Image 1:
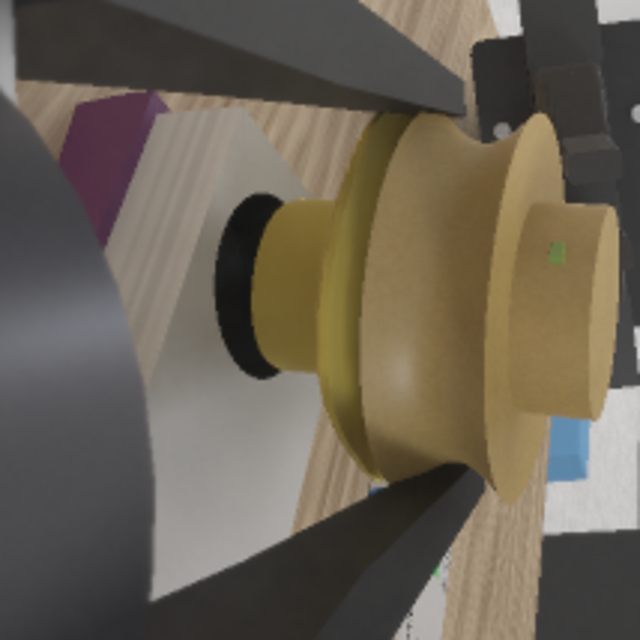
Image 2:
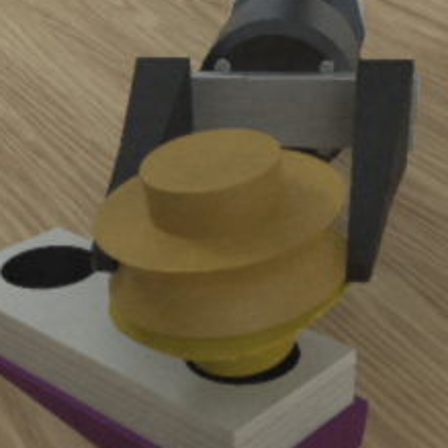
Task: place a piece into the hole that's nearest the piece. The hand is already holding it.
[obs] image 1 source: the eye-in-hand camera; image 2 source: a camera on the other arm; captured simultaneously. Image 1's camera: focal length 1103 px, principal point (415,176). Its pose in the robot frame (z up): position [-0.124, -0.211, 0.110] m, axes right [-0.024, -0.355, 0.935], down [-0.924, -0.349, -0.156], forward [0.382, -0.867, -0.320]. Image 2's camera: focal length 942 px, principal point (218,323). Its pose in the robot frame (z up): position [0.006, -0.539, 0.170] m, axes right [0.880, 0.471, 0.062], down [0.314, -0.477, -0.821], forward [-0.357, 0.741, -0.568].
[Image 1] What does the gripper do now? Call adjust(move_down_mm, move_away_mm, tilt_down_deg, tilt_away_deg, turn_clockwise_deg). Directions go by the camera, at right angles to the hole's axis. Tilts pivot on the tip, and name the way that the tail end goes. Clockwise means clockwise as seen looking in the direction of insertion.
adjust(0.3, -1.1, -6, -6, 0)
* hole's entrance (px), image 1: (266,285)
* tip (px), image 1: (287,283)
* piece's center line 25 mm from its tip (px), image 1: (436,296)
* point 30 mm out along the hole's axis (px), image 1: (438,281)
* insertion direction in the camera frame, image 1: [-0.92, 0.06, 0.39]
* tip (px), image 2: (241,343)
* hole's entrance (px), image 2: (241,352)
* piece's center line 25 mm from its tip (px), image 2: (226,258)
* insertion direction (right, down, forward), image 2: [0.03, 0.87, 0.50]
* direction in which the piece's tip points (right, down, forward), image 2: [0.15, 0.81, 0.56]
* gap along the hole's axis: 3.3 mm
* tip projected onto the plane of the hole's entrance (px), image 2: (241,354)
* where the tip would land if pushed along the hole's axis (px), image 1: (269,283)
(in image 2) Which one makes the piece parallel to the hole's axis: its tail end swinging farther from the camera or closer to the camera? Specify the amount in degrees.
5° farther
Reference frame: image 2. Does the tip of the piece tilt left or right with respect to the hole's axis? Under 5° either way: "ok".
right
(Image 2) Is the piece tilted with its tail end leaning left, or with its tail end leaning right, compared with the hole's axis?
left
